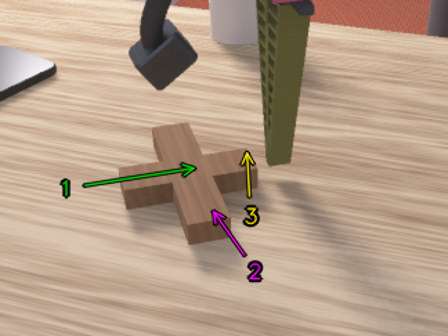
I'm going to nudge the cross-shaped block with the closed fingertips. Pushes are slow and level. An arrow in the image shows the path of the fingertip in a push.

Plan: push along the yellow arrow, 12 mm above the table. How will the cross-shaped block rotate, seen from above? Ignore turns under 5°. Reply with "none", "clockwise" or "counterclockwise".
counterclockwise
